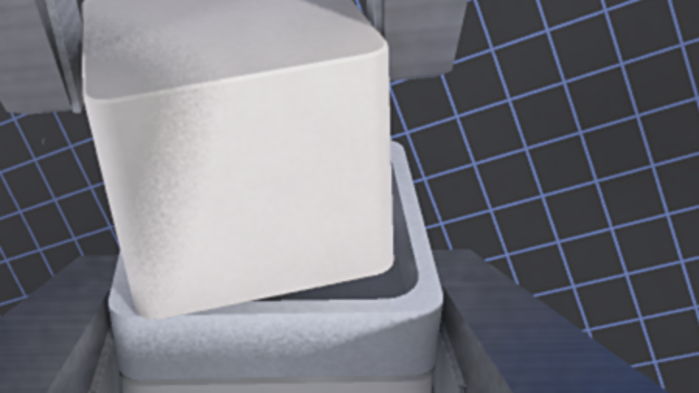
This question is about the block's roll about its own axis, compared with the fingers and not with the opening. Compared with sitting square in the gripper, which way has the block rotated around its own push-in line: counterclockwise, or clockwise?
It has rotated counterclockwise, by 10.8 degrees.
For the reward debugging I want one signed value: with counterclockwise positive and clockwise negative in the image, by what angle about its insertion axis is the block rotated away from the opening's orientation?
10.8°
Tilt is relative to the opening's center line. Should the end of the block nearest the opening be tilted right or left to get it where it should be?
left
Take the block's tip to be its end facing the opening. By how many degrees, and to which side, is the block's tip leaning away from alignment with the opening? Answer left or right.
4.8 degrees, right
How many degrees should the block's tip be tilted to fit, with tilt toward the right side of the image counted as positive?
-4.8°
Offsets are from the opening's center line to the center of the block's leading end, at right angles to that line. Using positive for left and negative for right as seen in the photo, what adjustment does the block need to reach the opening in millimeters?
-3.1 mm
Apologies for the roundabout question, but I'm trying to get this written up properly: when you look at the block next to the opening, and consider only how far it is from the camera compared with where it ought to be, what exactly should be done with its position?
Move it farther from the camera
